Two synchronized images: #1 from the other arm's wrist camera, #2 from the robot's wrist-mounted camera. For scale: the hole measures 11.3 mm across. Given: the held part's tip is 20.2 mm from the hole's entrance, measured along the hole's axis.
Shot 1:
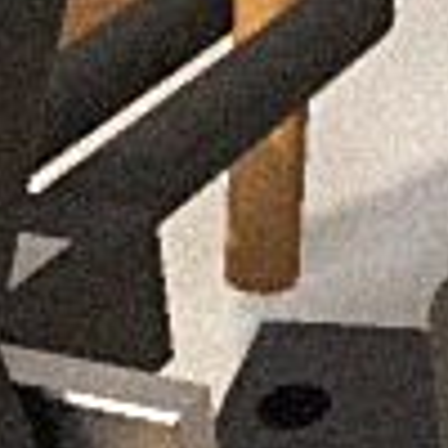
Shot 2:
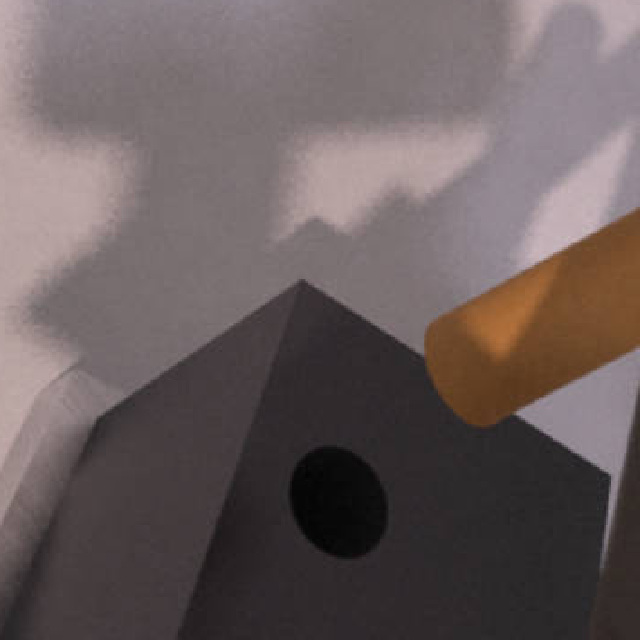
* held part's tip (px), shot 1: (261, 276)
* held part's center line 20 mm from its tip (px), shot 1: (267, 150)
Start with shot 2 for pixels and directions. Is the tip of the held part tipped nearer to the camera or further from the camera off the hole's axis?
nearer
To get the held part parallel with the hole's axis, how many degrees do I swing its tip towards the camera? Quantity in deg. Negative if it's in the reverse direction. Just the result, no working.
-11
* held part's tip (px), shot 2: (463, 371)
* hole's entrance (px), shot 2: (340, 501)
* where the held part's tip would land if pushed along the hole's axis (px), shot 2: (322, 455)
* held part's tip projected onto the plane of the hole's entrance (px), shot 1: (280, 389)
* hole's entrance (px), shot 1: (293, 405)
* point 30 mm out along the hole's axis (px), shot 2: (560, 376)
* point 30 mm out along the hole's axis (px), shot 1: (265, 233)
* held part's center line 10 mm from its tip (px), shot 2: (553, 323)
